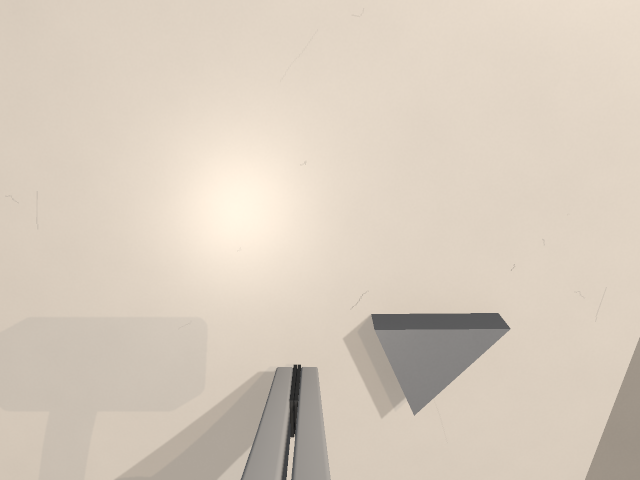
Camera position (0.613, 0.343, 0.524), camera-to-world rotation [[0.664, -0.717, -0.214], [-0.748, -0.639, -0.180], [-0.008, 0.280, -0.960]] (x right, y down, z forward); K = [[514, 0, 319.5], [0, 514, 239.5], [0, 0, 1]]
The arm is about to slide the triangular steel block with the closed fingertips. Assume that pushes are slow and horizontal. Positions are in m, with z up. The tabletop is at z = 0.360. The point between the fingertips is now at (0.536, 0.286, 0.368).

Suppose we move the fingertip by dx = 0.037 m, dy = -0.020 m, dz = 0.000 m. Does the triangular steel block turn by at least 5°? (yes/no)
yes
